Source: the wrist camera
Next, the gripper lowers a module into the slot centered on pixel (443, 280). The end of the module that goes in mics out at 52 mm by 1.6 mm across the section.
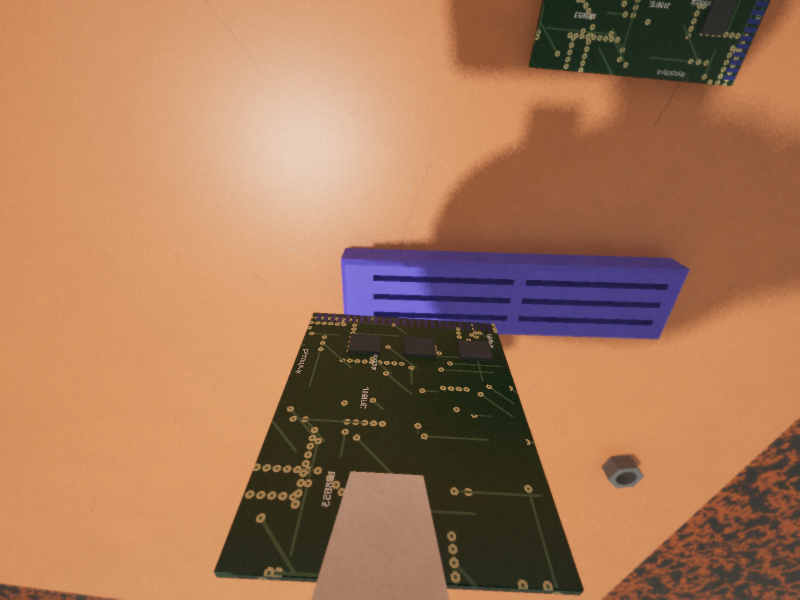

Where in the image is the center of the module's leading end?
(404, 319)

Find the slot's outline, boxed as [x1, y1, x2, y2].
[372, 275, 514, 285]

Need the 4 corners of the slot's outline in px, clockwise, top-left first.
(372, 275), (514, 279), (513, 285), (373, 280)

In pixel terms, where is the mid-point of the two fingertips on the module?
(385, 490)

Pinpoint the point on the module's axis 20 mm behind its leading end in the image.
(403, 368)

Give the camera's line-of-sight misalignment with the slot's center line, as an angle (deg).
26

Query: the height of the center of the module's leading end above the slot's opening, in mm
34

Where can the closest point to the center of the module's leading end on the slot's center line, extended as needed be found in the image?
(453, 331)

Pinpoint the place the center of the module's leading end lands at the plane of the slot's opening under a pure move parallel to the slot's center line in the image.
(405, 270)

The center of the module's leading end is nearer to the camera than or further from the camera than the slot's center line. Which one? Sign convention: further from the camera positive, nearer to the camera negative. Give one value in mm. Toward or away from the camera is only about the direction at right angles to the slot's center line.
-5

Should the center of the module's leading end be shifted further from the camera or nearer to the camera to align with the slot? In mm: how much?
5 mm further

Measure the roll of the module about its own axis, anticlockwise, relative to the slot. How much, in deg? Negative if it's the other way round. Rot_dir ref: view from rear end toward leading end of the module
-2

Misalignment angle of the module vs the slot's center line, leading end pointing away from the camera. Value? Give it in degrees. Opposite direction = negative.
-4

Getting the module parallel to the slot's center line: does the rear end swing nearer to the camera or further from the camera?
Nearer
